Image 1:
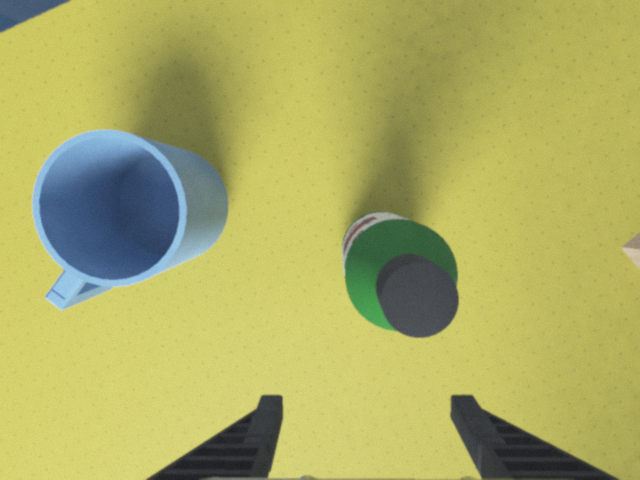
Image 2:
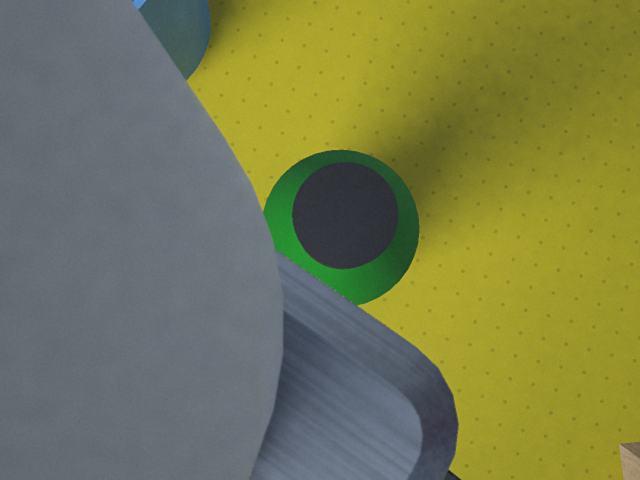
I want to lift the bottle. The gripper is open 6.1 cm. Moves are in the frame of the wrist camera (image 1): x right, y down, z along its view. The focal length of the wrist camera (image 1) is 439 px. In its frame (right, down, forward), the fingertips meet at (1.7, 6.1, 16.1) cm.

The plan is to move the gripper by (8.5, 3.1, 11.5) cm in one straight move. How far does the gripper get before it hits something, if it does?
All the way

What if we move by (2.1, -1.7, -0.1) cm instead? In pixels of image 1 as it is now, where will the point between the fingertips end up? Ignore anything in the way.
(424, 361)

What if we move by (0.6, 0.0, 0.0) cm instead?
(382, 406)

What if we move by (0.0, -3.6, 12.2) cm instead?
(346, 278)

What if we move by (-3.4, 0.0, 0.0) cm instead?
(273, 406)
